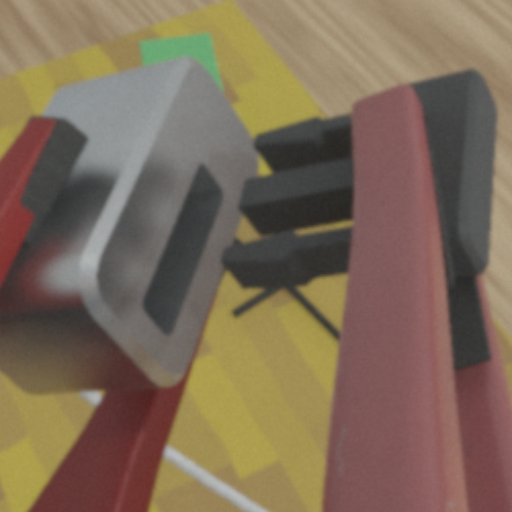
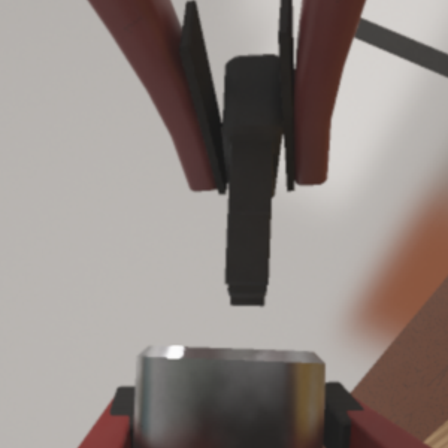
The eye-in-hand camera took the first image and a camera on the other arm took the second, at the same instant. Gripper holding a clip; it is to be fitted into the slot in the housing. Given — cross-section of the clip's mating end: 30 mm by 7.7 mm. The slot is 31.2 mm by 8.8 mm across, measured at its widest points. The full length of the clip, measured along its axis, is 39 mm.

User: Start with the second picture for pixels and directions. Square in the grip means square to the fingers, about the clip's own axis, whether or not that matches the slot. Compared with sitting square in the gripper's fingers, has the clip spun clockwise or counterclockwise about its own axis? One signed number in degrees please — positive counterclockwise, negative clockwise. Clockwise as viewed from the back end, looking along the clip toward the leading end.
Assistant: +7
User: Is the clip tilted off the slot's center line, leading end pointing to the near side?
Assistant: Yes
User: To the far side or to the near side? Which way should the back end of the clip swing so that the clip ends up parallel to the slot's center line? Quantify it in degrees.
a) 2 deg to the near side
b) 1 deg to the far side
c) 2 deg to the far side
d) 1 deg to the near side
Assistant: a
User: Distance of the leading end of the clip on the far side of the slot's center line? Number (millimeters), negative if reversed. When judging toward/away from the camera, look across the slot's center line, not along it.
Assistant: +5
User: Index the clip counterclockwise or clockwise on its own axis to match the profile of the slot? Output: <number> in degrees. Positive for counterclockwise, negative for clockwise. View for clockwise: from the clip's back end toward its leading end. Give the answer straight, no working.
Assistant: -3
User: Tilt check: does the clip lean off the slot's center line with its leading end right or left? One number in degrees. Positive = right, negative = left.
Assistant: 0
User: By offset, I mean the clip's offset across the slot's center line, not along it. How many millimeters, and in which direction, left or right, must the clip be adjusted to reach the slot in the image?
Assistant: 1 mm, right
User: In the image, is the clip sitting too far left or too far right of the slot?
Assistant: Left
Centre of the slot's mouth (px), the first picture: (186, 245)
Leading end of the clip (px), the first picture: (250, 208)
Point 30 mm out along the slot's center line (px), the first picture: (349, 222)
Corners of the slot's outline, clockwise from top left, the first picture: (201, 159), (225, 193), (169, 340), (139, 306)
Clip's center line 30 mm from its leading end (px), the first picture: (423, 175)
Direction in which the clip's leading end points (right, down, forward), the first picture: [-0.89, 0.19, 0.42]
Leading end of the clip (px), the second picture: (247, 295)
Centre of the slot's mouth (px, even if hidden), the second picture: (249, 352)
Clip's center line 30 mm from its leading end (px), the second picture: (252, 150)
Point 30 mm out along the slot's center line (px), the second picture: (254, 194)
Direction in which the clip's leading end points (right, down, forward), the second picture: [-0.05, 1.00, -0.07]
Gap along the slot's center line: 11 mm
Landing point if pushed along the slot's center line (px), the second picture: (245, 352)
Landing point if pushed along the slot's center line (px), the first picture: (192, 217)
